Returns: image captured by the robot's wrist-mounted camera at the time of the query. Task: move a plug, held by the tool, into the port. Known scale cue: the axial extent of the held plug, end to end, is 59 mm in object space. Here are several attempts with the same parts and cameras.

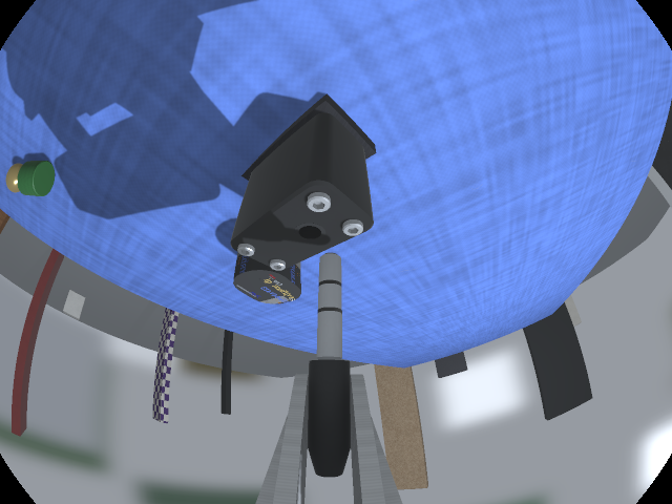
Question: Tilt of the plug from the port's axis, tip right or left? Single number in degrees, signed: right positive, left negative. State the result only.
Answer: 0
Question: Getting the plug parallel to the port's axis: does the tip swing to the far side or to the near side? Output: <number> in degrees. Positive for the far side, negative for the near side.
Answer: 0
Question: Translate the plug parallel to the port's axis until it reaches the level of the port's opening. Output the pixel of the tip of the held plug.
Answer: (330, 241)
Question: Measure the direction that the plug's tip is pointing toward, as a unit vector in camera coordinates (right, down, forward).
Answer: [0.00, -0.86, 0.52]

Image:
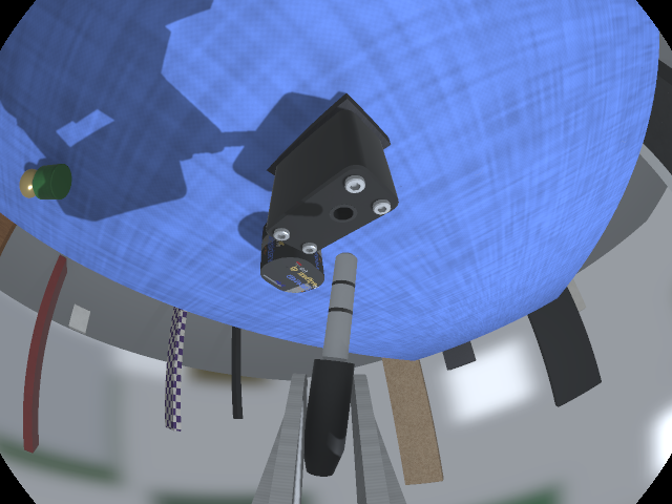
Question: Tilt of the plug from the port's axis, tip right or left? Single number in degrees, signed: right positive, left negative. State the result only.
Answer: 10
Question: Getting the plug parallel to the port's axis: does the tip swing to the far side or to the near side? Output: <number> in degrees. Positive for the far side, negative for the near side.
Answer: 0
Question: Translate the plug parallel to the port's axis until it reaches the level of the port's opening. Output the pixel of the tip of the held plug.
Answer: (343, 213)
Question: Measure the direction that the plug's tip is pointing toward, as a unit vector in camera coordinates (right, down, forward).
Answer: [0.12, -0.86, 0.50]

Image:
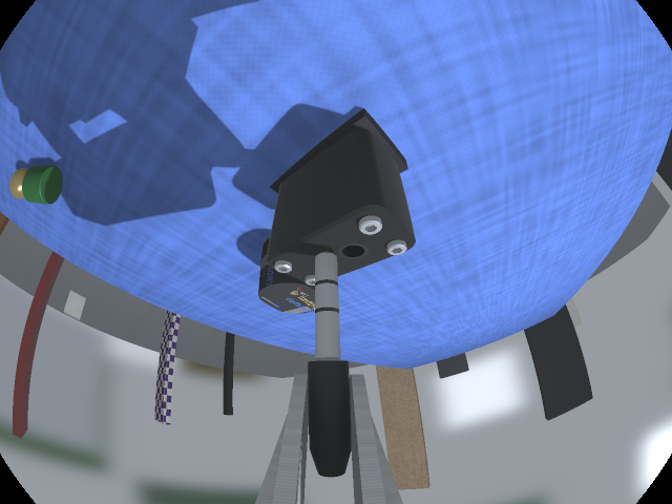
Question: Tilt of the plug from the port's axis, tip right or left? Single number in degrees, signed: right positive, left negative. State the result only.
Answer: -2
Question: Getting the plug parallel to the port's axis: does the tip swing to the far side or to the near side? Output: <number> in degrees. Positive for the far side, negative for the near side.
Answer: 1
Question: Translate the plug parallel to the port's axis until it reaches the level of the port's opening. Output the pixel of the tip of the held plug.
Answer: (326, 251)
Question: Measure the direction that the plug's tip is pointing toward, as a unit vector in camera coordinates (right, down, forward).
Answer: [-0.03, -0.87, 0.50]

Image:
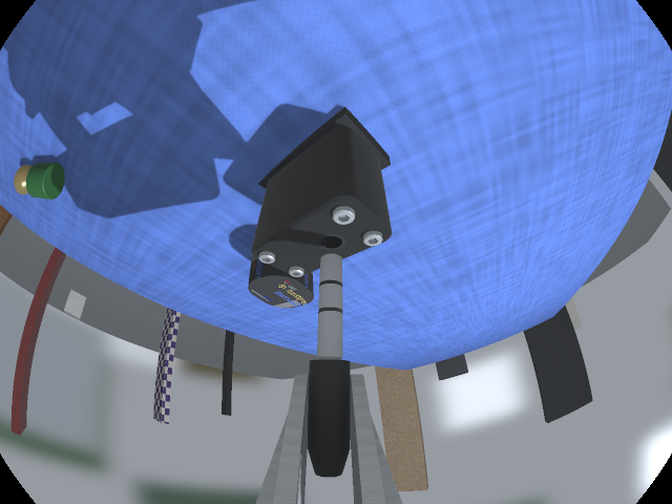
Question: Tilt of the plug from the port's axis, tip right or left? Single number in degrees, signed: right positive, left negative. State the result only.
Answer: 0
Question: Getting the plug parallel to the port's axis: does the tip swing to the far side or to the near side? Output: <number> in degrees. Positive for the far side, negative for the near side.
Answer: 0
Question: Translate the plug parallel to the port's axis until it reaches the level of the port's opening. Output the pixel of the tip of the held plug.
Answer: (331, 242)
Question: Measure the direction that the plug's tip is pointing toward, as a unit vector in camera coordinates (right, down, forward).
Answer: [0.01, -0.85, 0.52]

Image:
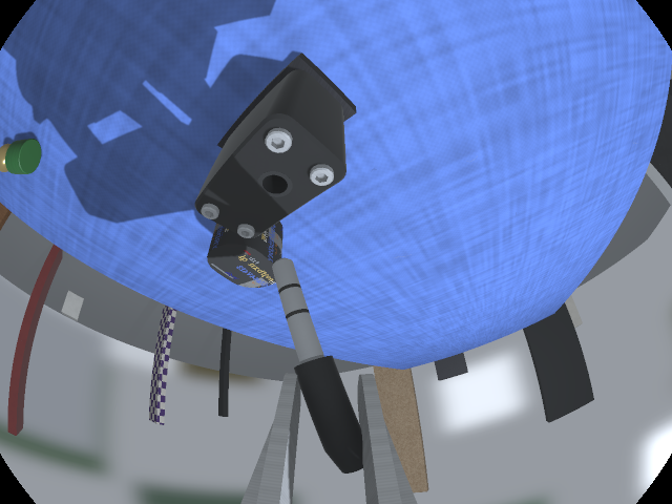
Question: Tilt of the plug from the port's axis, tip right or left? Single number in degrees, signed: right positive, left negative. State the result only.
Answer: -19
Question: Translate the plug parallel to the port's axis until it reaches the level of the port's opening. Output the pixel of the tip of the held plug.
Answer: (286, 231)
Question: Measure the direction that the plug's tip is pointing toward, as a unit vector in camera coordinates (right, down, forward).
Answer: [-0.34, -0.80, 0.49]

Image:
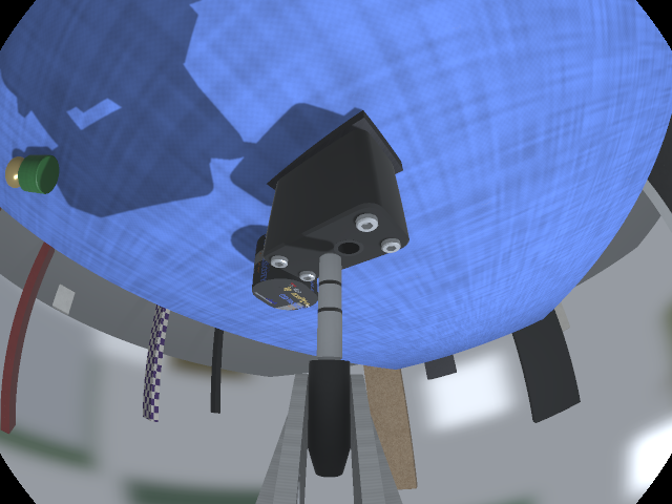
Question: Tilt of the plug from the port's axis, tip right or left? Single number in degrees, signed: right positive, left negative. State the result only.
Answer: 0
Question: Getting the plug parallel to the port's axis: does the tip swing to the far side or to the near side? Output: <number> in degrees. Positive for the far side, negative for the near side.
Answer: 0
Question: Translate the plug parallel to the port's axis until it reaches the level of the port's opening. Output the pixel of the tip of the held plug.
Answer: (330, 247)
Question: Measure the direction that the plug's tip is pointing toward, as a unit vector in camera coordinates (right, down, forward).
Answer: [0.00, -0.86, 0.52]
